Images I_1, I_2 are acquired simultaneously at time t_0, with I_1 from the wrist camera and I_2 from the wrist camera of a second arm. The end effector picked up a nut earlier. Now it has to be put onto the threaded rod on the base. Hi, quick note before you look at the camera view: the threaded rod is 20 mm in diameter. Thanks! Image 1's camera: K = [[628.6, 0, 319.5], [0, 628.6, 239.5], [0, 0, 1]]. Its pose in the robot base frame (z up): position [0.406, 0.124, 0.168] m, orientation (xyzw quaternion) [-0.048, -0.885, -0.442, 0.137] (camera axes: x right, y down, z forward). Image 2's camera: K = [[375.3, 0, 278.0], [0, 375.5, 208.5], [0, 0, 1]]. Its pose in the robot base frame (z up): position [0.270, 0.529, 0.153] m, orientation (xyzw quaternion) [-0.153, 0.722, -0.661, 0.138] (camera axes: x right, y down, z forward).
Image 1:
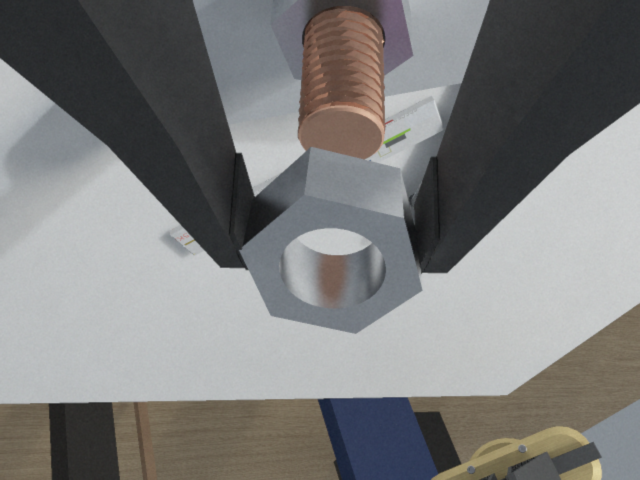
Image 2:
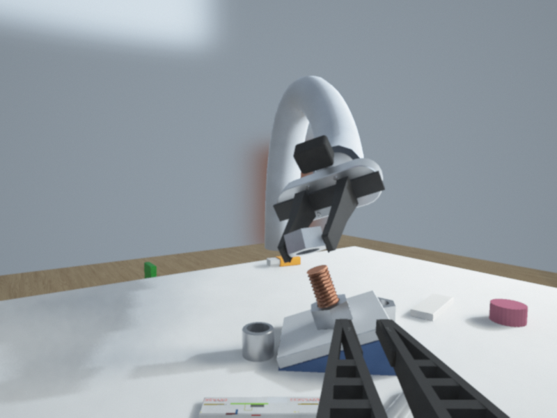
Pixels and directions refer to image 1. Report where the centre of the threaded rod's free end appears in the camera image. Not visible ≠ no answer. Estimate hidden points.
[341, 139]
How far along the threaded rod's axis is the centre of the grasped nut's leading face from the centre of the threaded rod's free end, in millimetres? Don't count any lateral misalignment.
17.6 mm
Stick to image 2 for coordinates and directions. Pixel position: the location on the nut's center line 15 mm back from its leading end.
[303, 234]
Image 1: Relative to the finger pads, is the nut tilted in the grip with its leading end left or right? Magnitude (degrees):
Right, 1 degree
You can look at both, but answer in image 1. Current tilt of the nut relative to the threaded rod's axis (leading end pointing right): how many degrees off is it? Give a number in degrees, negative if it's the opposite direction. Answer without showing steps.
1
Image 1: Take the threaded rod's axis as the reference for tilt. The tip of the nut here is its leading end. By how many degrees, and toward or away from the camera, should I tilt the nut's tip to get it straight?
20 degrees, toward the camera.
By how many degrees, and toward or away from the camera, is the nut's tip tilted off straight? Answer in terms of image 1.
20 degrees, away from the camera.
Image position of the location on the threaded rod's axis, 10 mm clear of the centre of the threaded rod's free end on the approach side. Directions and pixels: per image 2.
[313, 257]
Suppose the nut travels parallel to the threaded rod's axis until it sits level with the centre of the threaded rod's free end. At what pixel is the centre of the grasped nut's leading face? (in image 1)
[337, 154]
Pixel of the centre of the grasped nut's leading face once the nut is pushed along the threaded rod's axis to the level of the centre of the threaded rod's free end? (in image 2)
[314, 270]
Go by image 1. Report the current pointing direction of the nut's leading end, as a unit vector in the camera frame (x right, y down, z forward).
[0.06, -0.63, 0.78]
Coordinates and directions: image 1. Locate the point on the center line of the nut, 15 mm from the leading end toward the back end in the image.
[332, 263]
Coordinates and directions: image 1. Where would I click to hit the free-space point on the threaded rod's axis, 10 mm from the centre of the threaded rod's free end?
[340, 175]
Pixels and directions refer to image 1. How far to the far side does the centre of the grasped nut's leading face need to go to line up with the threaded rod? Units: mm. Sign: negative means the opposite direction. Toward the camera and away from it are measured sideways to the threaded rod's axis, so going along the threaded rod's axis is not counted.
-5.4
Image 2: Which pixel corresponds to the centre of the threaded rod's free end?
[316, 268]
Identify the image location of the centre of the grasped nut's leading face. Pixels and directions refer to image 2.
[307, 251]
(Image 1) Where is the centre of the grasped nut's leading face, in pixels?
[335, 218]
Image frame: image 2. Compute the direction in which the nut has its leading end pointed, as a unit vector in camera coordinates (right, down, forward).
[0.21, 0.94, -0.27]
